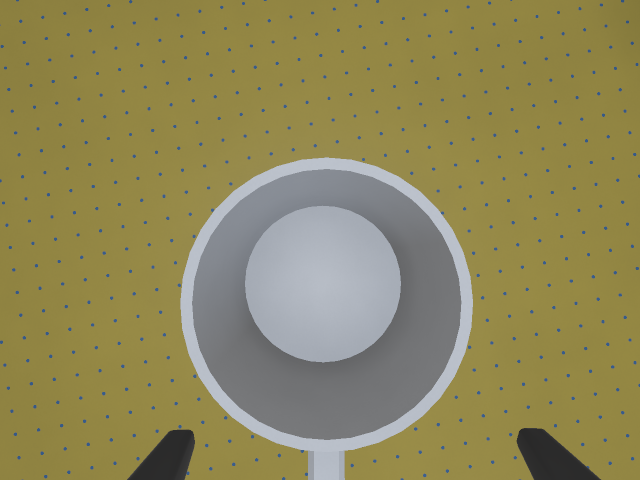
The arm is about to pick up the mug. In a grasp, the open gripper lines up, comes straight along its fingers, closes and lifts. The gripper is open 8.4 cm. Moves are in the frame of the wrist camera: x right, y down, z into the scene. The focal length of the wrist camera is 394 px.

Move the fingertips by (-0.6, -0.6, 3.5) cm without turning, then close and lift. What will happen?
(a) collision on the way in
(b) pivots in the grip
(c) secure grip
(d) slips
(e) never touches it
c

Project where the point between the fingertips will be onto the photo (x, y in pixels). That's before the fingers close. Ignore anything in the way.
(328, 368)

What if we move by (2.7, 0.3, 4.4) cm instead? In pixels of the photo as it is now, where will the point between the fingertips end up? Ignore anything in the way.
(418, 384)

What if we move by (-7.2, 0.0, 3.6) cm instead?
(142, 385)

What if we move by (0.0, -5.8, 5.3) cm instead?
(344, 222)

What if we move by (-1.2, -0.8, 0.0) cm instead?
(312, 407)

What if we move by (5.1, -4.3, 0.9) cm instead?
(533, 269)
